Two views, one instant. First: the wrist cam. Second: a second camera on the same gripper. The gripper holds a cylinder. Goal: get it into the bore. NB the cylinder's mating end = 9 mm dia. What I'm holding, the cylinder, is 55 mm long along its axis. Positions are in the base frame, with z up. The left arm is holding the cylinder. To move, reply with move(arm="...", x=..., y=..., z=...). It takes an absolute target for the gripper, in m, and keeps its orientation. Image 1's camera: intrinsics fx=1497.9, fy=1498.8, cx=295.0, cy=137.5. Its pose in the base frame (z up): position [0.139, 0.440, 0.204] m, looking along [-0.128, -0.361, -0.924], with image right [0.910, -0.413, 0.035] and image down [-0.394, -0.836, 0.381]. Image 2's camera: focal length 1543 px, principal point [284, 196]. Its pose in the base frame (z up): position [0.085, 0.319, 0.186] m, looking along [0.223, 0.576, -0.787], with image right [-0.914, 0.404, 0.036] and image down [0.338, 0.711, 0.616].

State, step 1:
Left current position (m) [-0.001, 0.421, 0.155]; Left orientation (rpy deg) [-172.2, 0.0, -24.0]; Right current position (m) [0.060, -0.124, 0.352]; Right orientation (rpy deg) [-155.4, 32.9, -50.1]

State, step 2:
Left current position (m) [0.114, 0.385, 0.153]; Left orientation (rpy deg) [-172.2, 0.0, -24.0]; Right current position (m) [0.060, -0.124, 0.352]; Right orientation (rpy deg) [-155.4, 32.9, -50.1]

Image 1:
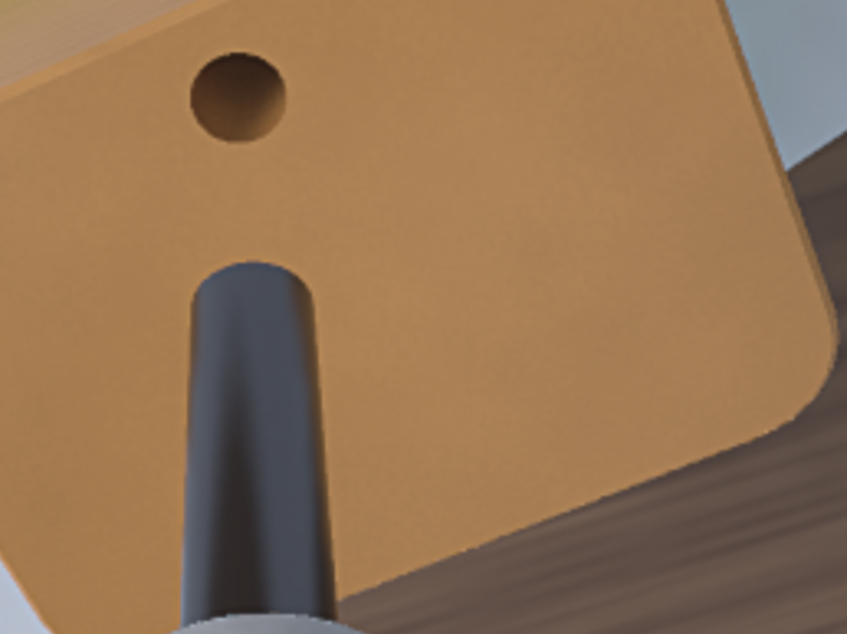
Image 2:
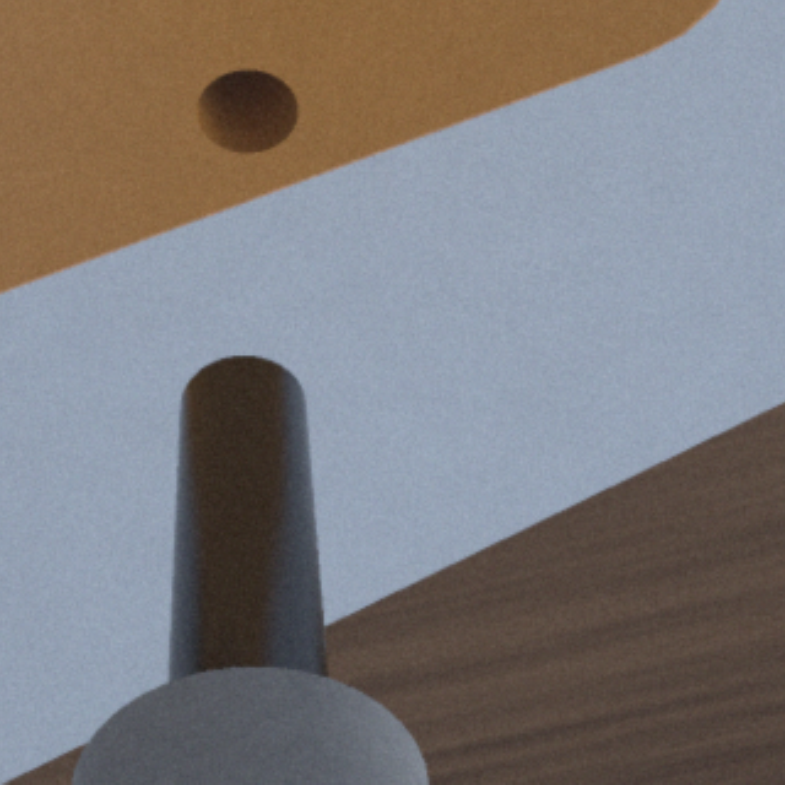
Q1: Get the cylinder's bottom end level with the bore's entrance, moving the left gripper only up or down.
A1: move(arm="left", x=0.114, y=0.385, z=0.114)
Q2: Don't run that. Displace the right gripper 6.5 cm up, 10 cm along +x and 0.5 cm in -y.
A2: move(arm="right", x=0.160, y=-0.129, z=0.417)
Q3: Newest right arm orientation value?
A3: [-155.4, 32.9, -50.1]
